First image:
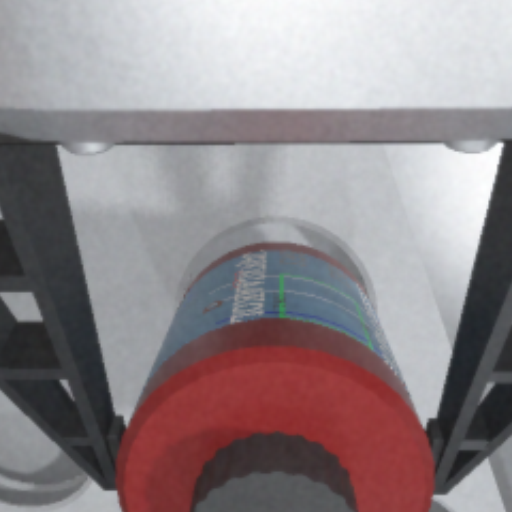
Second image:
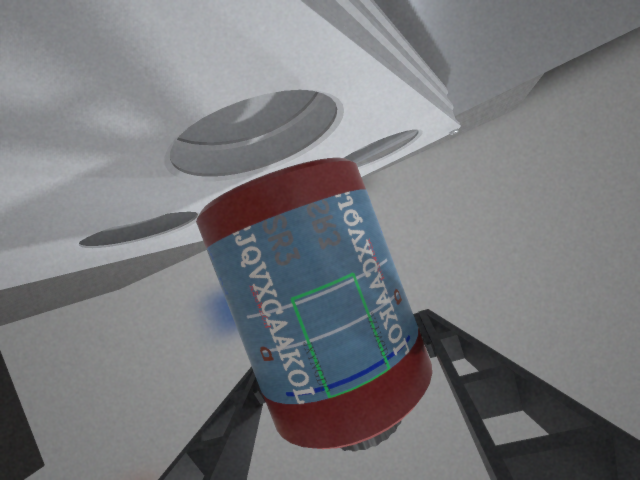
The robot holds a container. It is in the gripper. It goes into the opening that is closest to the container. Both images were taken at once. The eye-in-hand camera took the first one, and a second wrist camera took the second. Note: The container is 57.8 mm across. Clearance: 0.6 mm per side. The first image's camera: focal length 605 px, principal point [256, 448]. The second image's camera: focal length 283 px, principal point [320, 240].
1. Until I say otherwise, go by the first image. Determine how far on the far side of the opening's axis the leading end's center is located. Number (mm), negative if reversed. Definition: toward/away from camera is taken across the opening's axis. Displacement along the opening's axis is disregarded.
0.0
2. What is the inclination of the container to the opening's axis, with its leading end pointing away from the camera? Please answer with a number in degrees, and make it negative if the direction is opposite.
0
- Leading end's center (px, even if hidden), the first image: [274, 344]
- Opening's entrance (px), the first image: [275, 323]
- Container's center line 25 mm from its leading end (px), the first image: [274, 382]
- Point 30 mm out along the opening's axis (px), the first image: [274, 361]
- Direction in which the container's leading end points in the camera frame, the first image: [0.03, -0.52, 0.85]
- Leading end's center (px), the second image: [277, 191]
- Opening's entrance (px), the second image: [260, 145]
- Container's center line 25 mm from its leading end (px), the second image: [303, 257]
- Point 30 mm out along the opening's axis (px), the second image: [290, 224]
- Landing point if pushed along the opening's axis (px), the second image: [260, 145]
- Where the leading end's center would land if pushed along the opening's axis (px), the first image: [275, 323]
